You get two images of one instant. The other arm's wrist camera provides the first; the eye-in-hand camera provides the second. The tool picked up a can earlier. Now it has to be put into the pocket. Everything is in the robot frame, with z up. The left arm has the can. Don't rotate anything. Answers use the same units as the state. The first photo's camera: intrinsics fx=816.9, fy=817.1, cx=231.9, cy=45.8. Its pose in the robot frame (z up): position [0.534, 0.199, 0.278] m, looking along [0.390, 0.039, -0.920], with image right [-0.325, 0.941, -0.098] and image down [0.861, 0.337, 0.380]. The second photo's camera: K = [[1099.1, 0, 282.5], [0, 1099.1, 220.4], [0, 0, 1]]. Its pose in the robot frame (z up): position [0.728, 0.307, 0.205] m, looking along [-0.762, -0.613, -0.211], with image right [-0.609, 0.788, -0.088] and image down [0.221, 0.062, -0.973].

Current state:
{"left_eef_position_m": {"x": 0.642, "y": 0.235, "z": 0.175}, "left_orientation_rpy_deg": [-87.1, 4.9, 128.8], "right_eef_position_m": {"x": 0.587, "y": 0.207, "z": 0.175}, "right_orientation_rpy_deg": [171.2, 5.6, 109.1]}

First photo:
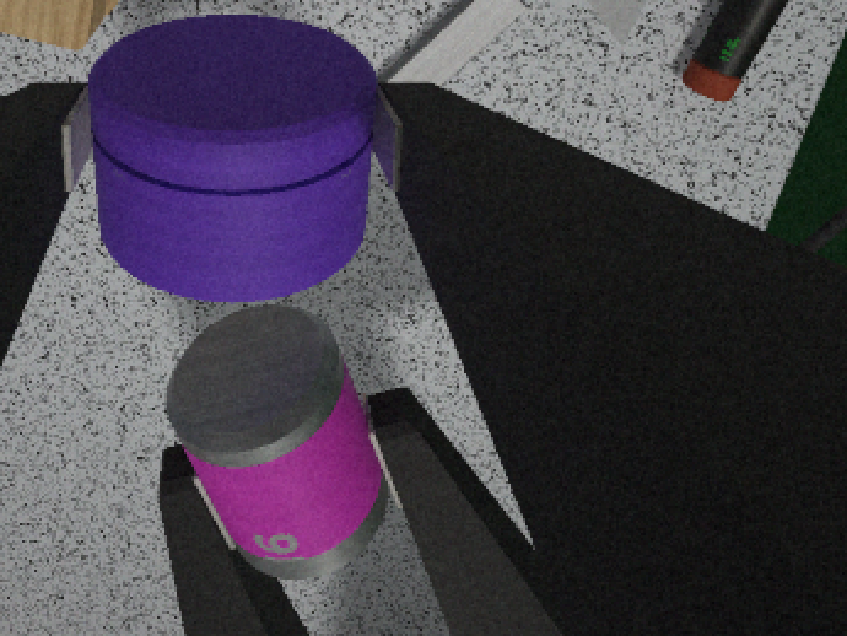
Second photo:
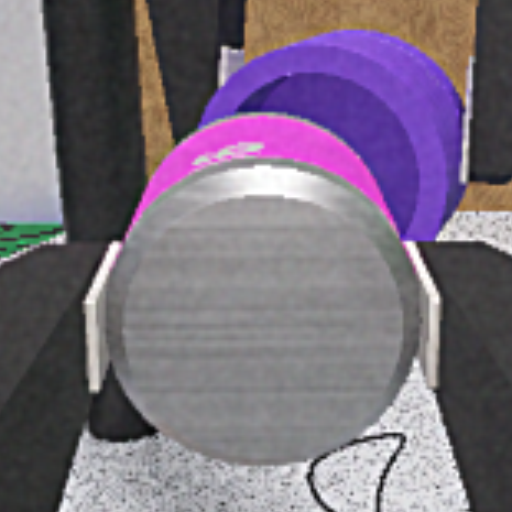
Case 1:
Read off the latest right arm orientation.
[171.2, 5.6, 109.1]

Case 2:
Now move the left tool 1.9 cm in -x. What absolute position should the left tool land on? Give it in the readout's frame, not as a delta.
{"x": 0.623, "y": 0.235, "z": 0.175}
